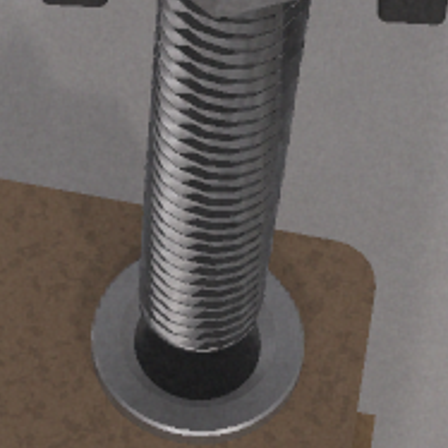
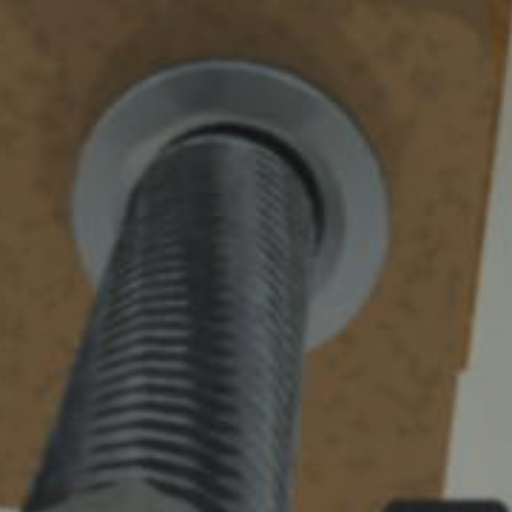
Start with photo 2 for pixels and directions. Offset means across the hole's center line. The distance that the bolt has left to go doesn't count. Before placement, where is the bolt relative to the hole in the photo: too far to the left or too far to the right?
It's too far to the left.

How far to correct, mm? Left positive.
-1 mm

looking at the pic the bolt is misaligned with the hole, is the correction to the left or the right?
to the right

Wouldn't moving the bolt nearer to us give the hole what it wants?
No

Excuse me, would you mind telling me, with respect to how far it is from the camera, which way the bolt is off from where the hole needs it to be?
Too near the camera

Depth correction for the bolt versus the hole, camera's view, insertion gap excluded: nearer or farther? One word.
farther
